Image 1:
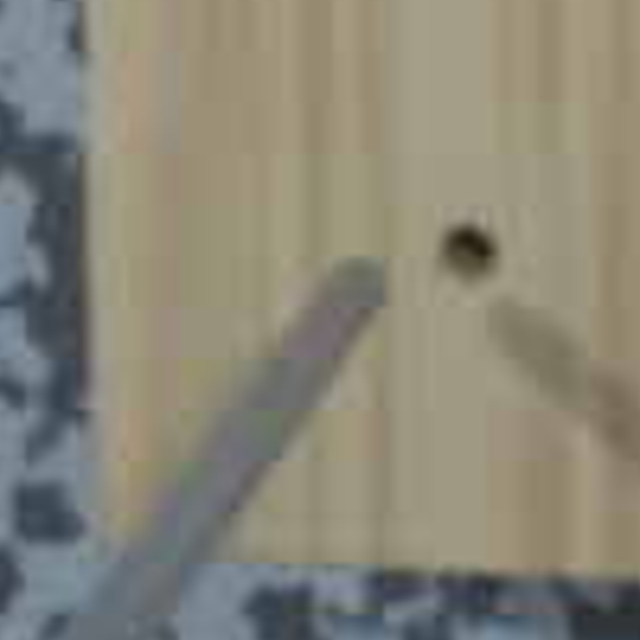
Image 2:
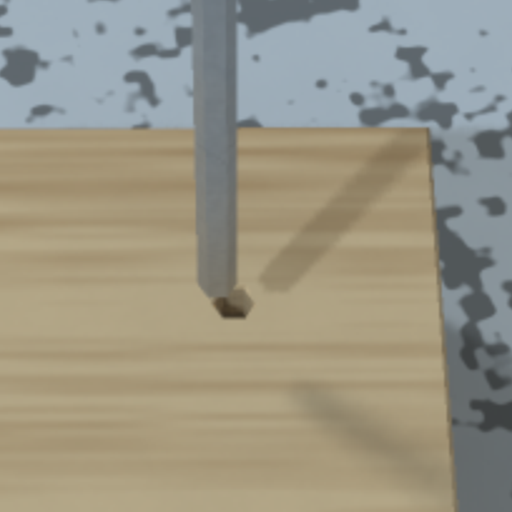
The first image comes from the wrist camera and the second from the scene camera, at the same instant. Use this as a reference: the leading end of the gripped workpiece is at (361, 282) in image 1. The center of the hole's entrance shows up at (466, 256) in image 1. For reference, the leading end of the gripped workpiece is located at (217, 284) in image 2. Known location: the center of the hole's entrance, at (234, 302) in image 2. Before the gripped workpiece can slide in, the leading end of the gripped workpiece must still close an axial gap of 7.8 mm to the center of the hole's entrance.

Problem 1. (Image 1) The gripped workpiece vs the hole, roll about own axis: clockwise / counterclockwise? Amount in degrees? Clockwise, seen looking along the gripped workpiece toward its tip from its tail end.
0 degrees
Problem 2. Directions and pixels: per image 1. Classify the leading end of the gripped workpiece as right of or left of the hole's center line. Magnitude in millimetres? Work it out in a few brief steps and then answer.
Tip at (361, 282), hole at (466, 256)
Gap along the axis ≈ 7.8 mm
Pushed straight in, it lands at (399, 224)
Its miss has a component of 66.8 px left
Scale that way ≈ 18.89 px/mm
Offset = 66.8 / 18.89 = 3.5 mm
Answer: 3.5 mm left
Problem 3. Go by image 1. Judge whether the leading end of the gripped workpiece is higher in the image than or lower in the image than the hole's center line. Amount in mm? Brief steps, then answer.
Tip at (361, 282), hole at (466, 256)
Gap along the axis ≈ 7.8 mm
Pushed straight in, it lands at (399, 224)
Its miss has a component of 30.3 px up in the image
Scale that way ≈ 18.93 px/mm
Offset = 30.3 / 18.93 = 1.6 mm
Answer: 1.6 mm higher
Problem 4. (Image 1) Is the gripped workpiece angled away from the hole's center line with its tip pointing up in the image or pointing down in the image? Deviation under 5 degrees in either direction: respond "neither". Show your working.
Tip at (361, 282)
30 mm back along its center line: (164, 558)
If it were straight, that would be at (164, 579)
The difference has a component of 21.1 px up in the image
At about 24.56 px/mm, that's 21.1 / 24.56 = 0.9 mm
Its tail end leans asin(0.9 / 30) = 2° that way, so its tip points down in the image
Answer: neither
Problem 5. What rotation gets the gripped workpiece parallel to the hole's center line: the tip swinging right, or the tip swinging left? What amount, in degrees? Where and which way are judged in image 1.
0 degrees
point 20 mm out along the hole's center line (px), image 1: (367, 426)
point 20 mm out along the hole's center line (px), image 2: (241, 155)
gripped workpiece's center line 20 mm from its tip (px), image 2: (215, 130)
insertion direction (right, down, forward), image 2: [0.00, 0.54, 0.84]
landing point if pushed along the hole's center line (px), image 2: (215, 338)
